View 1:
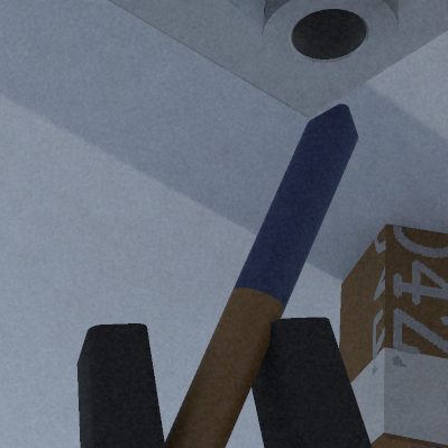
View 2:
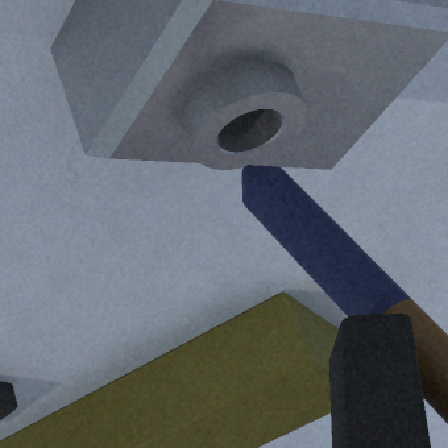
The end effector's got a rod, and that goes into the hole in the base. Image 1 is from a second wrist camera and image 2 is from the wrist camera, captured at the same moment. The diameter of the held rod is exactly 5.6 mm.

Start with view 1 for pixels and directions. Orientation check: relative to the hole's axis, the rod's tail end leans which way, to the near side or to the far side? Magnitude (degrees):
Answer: 7 deg to the far side

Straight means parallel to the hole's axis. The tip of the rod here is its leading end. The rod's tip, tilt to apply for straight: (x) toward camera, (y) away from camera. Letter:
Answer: y

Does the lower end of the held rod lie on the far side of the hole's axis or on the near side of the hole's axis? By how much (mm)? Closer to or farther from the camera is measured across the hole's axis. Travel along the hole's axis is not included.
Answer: 4.1 mm to the far side

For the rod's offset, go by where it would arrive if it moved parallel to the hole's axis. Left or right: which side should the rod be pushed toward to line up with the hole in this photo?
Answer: left

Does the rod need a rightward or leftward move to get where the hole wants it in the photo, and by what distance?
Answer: Leftward, 1.8 mm
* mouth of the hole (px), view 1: (328, 36)
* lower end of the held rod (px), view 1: (343, 107)
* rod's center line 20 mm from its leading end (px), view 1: (275, 261)
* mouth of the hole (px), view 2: (250, 132)
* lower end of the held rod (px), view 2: (246, 169)
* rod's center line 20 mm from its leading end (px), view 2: (361, 289)
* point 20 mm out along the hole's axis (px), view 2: (312, 281)
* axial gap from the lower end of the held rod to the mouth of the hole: 6.7 mm
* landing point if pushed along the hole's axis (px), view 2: (227, 121)
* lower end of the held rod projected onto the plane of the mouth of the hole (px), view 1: (344, 61)
